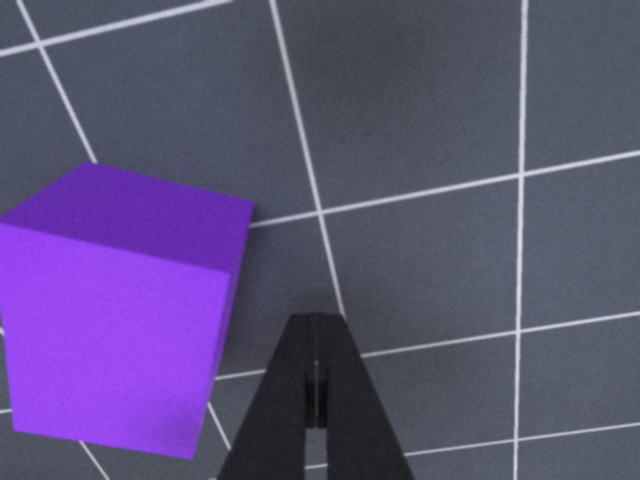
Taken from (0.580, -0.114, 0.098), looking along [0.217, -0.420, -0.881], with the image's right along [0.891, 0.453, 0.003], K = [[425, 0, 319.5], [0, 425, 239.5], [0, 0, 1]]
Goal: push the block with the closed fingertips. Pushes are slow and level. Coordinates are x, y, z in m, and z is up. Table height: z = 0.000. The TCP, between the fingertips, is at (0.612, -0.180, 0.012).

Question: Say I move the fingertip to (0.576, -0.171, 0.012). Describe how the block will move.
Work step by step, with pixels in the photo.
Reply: The push goes from (316, 334) to (195, 250).
In the photo, it goes mostly left.
The center of mass is at (139, 310). Projected to the push's height, it's at (146, 299).
The push's line passes above the center of mass.
Pushing left, above the center of mass, turns it counterclockwise.
Answer: It slides, and turns counterclockwise by about 30° (seen from above).

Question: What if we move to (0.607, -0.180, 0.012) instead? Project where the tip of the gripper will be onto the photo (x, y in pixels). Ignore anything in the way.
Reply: (298, 327)

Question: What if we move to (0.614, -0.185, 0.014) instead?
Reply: (312, 354)

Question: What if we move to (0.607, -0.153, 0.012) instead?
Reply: (349, 244)
